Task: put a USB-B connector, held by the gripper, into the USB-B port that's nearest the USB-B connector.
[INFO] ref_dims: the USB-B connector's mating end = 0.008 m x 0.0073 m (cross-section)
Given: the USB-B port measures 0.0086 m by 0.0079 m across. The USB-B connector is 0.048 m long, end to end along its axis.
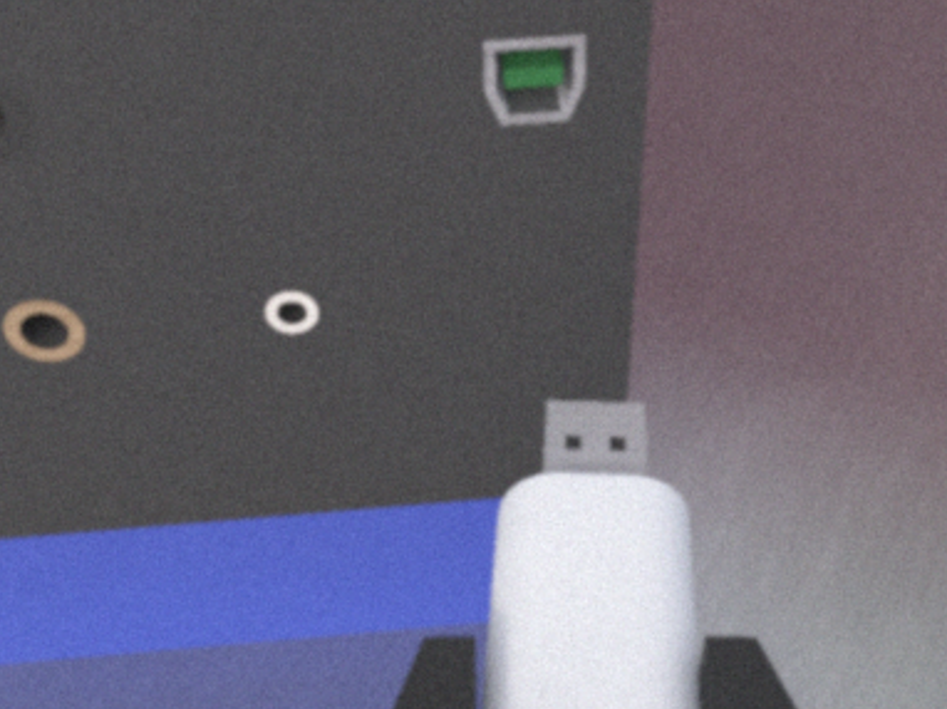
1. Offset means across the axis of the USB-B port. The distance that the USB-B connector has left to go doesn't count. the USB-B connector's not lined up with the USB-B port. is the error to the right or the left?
to the left
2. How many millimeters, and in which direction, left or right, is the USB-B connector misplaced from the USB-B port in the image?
1.1 mm, left
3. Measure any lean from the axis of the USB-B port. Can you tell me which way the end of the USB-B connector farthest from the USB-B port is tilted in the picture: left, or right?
Left
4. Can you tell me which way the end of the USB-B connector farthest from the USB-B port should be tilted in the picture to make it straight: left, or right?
Right
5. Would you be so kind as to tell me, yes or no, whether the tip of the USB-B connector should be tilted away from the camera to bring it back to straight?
No
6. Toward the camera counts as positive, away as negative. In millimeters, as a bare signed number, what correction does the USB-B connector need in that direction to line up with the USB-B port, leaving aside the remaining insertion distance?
-0.8
